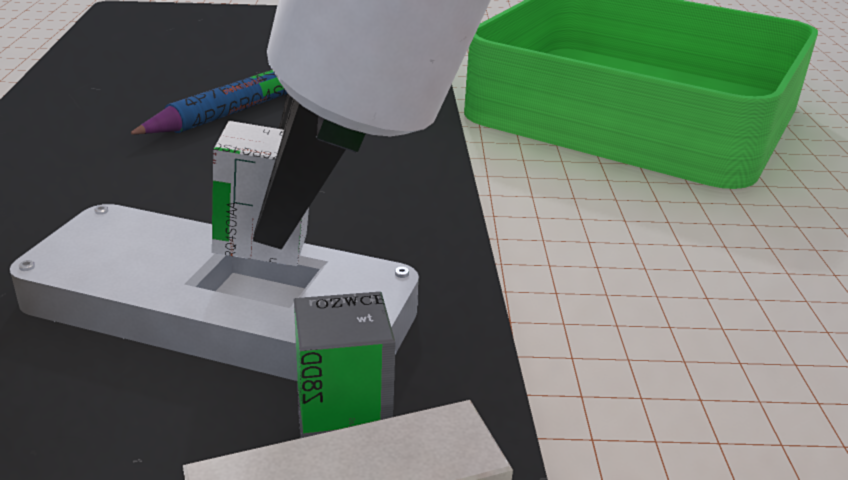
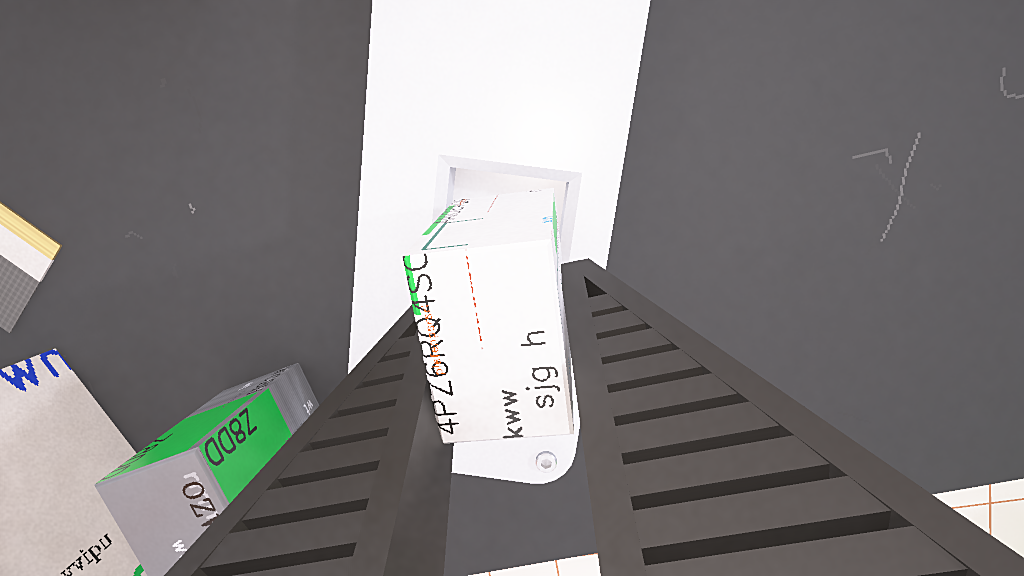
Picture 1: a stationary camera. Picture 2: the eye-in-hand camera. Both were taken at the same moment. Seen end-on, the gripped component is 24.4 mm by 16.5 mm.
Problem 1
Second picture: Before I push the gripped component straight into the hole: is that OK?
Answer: Not yet. Swing the gripped component's back end 2° right and 7° up in the image, pivoting on its leading end. Turn it 15° clockwise, as seen from its back end. Shift the gripped component 3.1 mm left. Then push it straight in.
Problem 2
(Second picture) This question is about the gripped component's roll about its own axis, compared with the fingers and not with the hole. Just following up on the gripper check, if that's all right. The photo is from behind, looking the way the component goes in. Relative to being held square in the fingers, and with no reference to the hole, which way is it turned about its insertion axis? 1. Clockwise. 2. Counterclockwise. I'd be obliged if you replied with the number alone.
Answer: 1
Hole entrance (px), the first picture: (258, 272)
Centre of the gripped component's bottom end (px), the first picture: (260, 244)
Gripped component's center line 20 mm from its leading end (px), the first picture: (263, 186)
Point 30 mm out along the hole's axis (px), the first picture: (251, 182)
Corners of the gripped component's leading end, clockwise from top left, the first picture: (226, 223), (304, 235), (295, 266), (213, 253)
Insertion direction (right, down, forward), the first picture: [-0.04, 0.85, 0.52]
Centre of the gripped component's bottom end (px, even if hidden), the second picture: (514, 263)
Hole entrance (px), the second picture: (498, 256)
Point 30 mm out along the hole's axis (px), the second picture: (484, 291)
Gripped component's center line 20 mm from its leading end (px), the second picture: (503, 305)
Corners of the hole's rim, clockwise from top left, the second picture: (448, 166), (569, 182), (546, 340), (432, 325)
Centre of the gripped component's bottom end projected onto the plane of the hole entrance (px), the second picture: (515, 256)
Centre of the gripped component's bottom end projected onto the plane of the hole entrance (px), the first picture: (261, 266)
